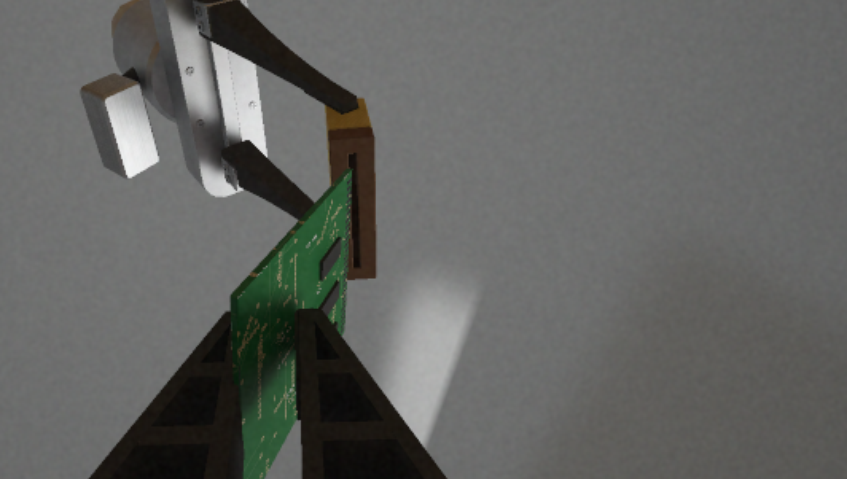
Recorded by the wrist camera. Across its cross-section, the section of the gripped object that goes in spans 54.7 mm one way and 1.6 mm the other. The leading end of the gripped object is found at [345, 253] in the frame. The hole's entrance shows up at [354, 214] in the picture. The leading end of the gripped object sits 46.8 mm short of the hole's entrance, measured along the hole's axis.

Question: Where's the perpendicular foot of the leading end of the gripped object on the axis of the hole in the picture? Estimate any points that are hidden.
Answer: [369, 306]
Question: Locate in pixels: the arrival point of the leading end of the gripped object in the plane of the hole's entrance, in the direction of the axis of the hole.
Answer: [335, 167]
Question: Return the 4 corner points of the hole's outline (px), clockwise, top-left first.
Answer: [348, 154], [356, 153], [360, 268], [353, 268]
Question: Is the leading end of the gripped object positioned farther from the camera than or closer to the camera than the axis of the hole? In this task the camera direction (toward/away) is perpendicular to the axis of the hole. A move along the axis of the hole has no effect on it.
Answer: Closer
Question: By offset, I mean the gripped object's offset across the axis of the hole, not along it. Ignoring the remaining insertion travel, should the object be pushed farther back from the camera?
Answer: Yes.
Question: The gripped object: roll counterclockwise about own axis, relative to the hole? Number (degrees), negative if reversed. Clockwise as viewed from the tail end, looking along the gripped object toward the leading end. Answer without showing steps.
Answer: -3
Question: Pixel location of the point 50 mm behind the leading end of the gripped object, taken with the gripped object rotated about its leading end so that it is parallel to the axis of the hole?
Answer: [365, 411]
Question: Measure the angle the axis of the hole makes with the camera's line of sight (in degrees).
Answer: 38°
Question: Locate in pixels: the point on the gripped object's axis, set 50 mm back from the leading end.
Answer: [269, 367]
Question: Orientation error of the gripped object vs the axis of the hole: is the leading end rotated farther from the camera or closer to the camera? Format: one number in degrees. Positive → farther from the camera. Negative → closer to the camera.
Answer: 14
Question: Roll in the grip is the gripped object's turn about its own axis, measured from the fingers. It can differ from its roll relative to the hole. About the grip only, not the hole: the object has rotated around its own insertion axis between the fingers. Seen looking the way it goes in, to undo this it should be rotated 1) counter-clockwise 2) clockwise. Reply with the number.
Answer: 1
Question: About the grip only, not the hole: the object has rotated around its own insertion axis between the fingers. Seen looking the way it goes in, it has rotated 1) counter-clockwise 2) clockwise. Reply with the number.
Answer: 2
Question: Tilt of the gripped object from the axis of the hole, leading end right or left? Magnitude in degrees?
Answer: Right, 23°
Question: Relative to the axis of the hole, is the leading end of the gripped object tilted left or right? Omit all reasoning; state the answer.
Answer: Right
